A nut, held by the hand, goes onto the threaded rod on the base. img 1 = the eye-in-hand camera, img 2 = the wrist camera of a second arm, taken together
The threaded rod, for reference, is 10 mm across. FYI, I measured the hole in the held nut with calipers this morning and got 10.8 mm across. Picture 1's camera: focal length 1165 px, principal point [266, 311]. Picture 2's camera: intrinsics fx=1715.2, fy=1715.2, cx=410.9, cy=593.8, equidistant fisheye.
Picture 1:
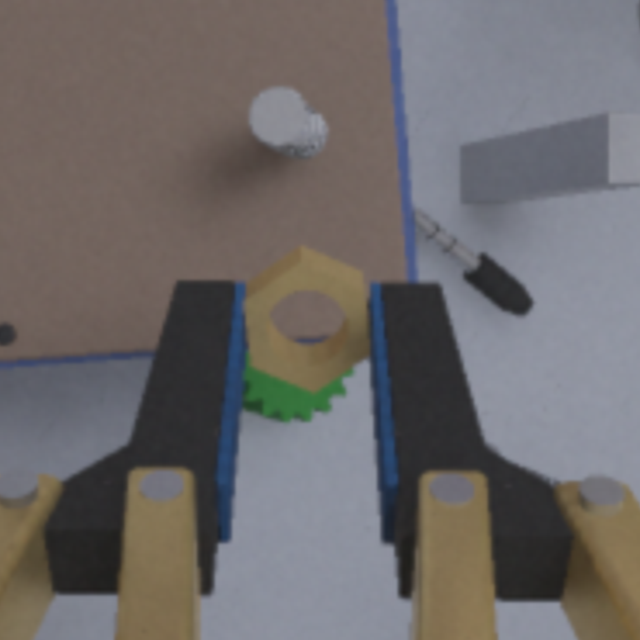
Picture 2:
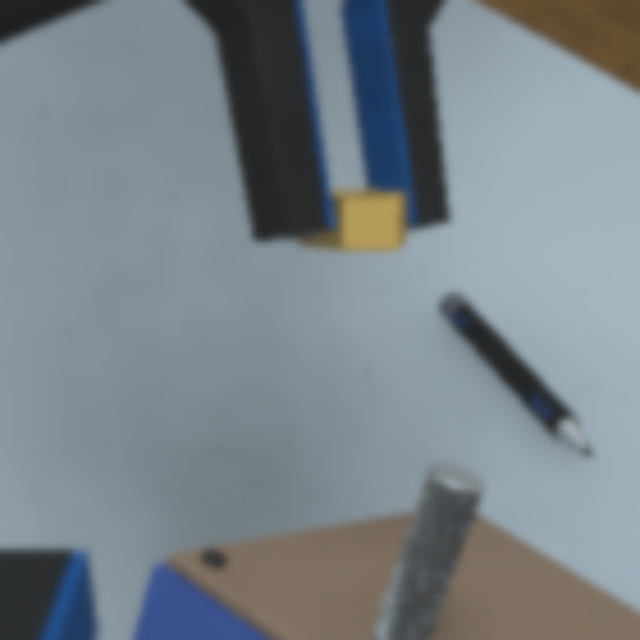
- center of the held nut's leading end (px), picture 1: [307, 307]
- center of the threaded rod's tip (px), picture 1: [278, 116]
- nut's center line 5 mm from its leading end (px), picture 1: [307, 319]
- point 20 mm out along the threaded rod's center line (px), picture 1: [258, 102]
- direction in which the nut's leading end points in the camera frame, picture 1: [0.04, -0.33, 0.94]
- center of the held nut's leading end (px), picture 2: [353, 245]
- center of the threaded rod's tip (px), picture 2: [457, 475]
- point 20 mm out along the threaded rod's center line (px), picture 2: [497, 361]
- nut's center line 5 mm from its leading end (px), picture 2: [354, 215]
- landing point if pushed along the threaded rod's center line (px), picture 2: [304, 399]
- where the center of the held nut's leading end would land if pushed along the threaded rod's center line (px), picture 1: [326, 298]
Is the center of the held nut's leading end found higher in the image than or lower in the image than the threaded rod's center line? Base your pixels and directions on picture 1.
lower
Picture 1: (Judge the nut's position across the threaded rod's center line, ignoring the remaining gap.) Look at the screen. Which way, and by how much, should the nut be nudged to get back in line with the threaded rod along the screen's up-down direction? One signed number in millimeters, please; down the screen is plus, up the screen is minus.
-29.4 mm
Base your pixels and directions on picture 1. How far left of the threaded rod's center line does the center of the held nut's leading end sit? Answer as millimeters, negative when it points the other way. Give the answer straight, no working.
-8.0
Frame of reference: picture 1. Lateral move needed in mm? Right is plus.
-8.0 mm
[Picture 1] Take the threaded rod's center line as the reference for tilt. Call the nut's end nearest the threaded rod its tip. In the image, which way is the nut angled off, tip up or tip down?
Tip up
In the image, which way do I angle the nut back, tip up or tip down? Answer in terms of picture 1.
Tip down
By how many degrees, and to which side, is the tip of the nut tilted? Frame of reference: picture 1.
6° to the left
